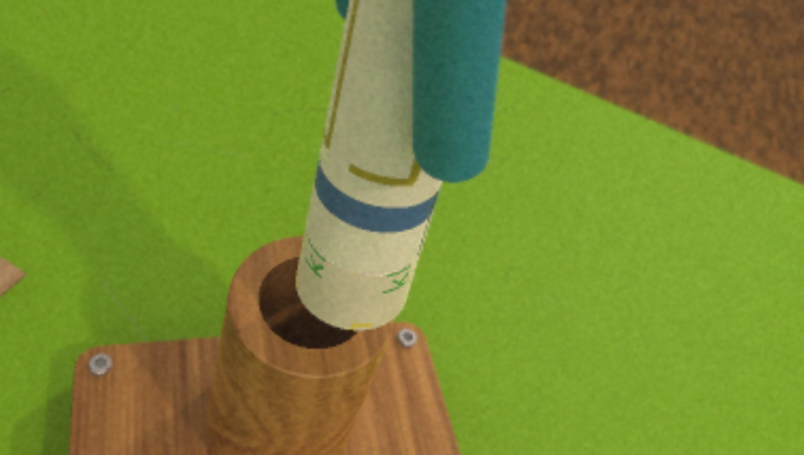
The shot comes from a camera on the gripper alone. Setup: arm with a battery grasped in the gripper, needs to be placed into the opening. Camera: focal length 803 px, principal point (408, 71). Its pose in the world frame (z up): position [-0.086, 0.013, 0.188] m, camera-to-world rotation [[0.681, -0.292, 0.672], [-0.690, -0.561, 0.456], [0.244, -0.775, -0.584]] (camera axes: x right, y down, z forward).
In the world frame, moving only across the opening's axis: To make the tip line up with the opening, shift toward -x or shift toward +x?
-x
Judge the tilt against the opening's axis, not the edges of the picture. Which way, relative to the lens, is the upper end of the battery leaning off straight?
Away from the lens
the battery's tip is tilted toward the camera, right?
yes
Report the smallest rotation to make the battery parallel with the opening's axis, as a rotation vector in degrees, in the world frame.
[5, -2, 0]
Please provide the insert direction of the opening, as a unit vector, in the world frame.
[0.00, 0.00, -1.00]
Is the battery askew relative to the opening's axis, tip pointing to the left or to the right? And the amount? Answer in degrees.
3 degrees right
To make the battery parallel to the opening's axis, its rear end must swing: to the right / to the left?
Right
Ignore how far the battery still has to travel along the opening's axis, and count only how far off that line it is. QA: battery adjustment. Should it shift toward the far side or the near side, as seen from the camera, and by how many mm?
Far side, 2 mm
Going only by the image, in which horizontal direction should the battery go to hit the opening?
Leftward
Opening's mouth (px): (313, 300)
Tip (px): (351, 285)
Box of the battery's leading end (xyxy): [295, 244, 406, 331]
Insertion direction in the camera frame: [-0.24, 0.77, 0.58]
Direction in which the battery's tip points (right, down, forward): [-0.21, 0.83, 0.52]
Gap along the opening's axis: 10 mm
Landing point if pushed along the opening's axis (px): (340, 318)
